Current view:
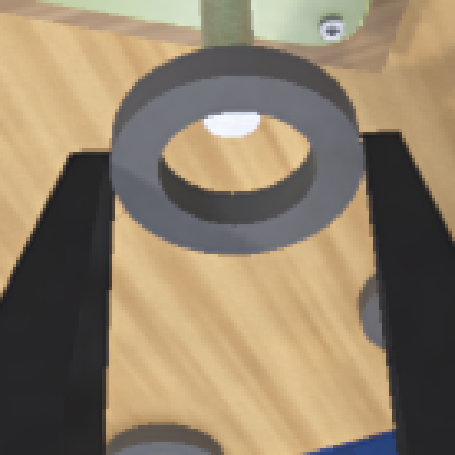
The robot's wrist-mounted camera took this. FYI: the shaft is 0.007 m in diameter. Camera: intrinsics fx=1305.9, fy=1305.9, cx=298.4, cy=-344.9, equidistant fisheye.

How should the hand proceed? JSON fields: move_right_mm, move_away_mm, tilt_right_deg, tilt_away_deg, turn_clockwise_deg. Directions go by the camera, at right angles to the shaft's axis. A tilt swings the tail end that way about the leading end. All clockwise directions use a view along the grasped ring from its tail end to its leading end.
{"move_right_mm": -0.2, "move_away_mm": -2.6, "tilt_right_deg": 0, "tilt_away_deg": 0, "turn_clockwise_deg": 0}
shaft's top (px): (232, 116)
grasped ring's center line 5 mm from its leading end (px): (237, 166)
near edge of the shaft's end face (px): (230, 95)
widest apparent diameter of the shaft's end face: 57 px
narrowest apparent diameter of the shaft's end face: 42 px
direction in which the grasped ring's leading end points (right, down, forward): [-0.08, -0.36, 0.93]
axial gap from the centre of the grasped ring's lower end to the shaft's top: 1.2 mm
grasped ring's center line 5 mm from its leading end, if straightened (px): (237, 166)
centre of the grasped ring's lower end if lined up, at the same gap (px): (232, 123)
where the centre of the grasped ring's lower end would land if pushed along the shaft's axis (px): (235, 132)
